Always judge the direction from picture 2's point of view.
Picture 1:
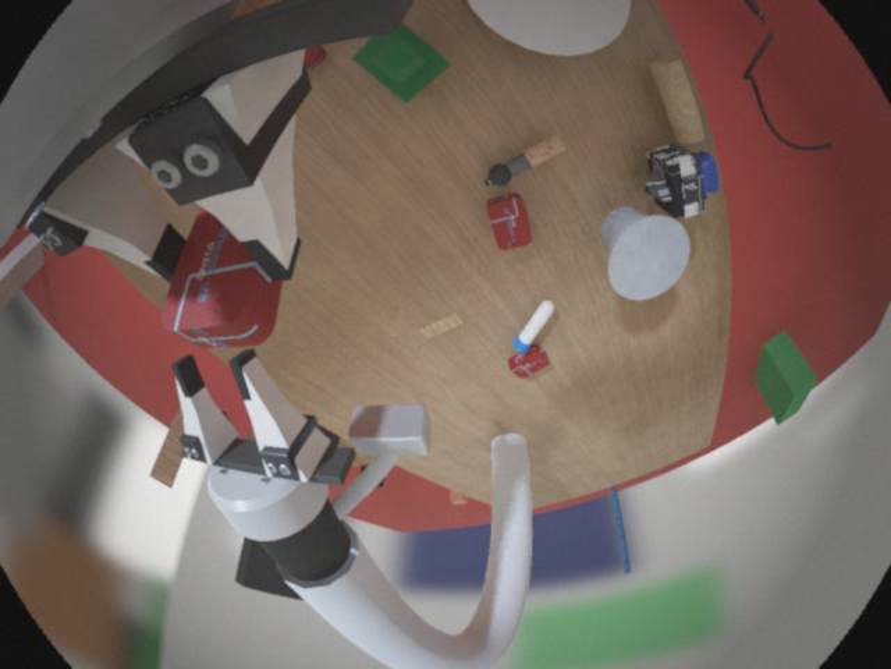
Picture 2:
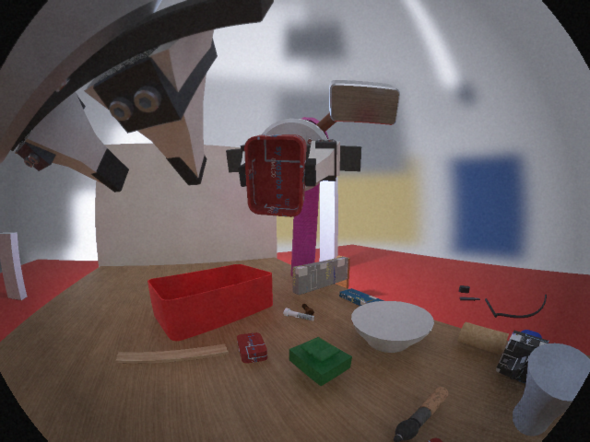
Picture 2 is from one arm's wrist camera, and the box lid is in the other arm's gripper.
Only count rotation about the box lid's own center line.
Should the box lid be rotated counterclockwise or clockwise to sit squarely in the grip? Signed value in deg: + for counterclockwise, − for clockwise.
3
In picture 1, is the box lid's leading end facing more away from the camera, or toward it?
away
